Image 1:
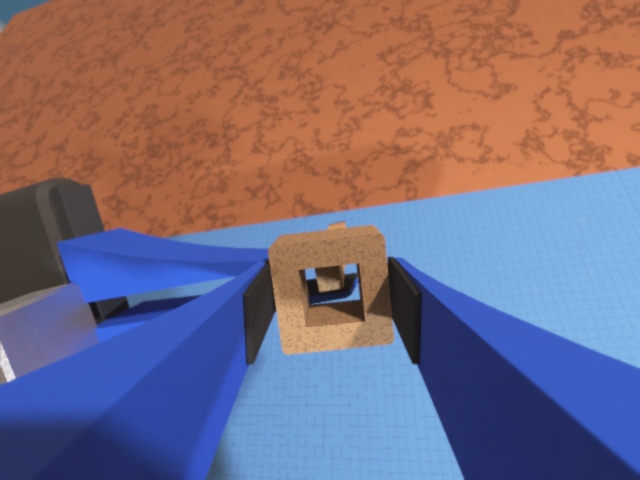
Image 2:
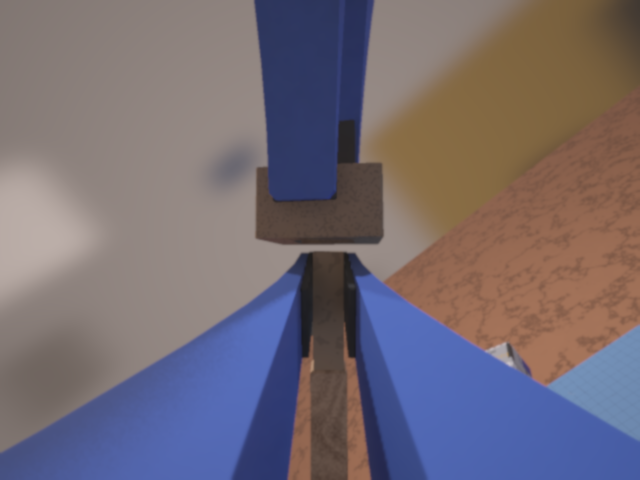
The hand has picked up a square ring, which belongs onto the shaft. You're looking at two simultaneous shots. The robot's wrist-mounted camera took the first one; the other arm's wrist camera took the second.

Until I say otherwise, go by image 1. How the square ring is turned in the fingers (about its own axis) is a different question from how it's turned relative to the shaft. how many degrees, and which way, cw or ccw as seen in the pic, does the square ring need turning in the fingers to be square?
5.9° cw
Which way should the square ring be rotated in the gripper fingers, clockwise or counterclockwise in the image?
Clockwise
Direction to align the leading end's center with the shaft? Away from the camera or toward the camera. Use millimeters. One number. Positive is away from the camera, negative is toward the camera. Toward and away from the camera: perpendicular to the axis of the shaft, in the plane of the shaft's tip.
1
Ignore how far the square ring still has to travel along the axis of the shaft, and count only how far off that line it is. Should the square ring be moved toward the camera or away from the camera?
away from the camera
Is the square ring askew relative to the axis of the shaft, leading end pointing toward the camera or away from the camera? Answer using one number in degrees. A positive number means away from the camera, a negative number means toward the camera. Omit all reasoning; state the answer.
1.2
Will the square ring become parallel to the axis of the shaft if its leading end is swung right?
yes
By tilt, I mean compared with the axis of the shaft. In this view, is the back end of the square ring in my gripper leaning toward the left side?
No
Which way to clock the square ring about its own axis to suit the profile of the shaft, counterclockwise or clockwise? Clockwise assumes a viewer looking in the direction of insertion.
counterclockwise
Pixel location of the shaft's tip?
[329, 278]
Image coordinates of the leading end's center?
[331, 277]
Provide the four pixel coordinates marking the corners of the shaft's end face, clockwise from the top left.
[314, 269], [338, 264], [343, 287], [319, 292]
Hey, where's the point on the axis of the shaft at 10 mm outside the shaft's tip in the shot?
[327, 287]
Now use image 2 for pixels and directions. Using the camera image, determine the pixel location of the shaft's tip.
[328, 251]
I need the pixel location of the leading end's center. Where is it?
[324, 241]
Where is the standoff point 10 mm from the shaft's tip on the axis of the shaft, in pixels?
[327, 218]
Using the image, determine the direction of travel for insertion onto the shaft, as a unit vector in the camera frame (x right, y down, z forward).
[0.00, 1.00, -0.03]
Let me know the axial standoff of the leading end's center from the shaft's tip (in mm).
3 mm
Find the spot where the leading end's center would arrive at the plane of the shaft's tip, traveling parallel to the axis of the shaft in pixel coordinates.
[324, 251]
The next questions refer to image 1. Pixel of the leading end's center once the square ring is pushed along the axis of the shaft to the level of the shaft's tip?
[332, 275]
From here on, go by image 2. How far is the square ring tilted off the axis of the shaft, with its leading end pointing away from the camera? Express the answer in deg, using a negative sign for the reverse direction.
-3.2
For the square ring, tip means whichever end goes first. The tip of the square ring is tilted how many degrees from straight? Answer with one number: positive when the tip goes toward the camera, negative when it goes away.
+3.2°
